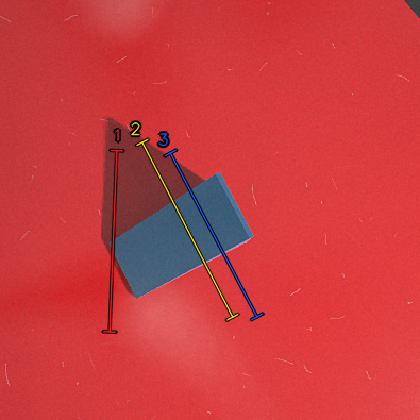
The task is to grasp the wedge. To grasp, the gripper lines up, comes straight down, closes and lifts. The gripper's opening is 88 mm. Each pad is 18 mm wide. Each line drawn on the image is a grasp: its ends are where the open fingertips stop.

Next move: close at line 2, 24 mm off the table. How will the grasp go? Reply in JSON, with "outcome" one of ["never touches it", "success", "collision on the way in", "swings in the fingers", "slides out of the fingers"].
{"outcome": "success"}
